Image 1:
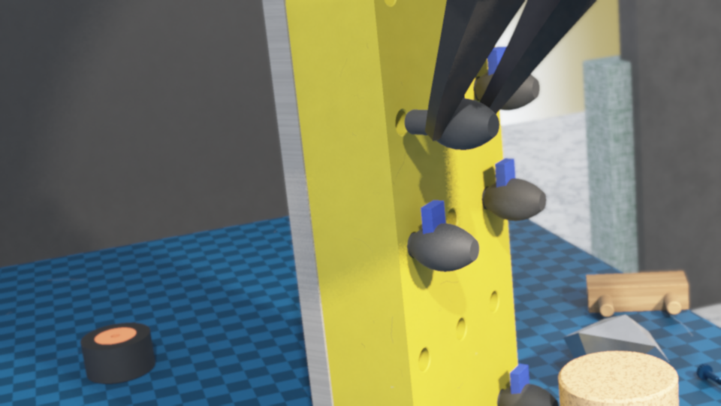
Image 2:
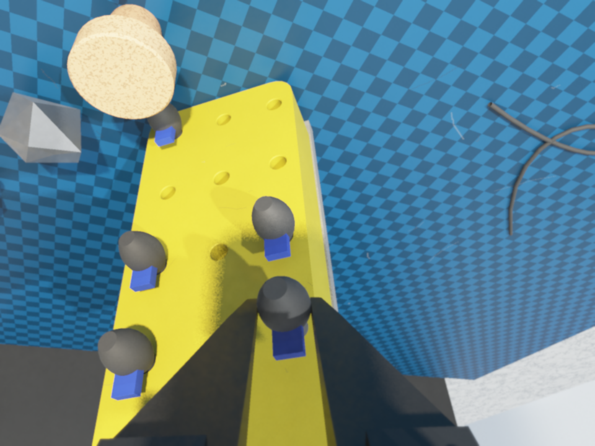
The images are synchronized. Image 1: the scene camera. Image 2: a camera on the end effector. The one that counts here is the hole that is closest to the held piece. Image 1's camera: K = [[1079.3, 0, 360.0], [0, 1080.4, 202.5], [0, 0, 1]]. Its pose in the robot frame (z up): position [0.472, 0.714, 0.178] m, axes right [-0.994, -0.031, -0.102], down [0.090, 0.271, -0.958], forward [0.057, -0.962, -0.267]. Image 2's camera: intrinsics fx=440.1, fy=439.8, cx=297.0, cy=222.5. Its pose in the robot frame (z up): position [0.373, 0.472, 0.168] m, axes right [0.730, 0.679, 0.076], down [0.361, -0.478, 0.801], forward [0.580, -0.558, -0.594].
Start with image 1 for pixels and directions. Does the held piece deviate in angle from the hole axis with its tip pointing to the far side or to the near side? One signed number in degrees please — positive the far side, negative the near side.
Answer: +5
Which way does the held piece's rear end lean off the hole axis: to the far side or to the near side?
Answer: Near side
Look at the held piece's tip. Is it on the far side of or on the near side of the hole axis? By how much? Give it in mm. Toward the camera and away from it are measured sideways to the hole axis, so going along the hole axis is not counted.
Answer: 4.8 mm to the near side
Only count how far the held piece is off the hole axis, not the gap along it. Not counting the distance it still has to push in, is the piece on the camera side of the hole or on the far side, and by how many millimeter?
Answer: On the camera side, 4.8 mm.
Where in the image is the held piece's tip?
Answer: (410, 121)
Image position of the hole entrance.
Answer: (402, 122)
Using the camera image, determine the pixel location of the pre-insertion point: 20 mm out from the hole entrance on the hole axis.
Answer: (456, 123)
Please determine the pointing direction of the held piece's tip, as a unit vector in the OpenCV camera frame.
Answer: [-0.80, -0.08, 0.60]
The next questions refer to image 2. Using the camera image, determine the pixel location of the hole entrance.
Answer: (289, 334)
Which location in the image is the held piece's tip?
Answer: (297, 329)
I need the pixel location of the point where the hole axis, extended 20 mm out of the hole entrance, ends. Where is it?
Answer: (270, 311)
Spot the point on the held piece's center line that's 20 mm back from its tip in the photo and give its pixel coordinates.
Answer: (283, 304)
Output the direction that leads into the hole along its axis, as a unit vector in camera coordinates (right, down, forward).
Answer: [0.29, 0.55, 0.78]
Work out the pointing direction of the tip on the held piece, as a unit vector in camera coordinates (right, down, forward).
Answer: [0.21, 0.57, 0.80]
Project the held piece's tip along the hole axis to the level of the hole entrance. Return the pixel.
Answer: (302, 335)
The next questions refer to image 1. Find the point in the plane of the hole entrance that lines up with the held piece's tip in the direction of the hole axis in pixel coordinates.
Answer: (395, 121)
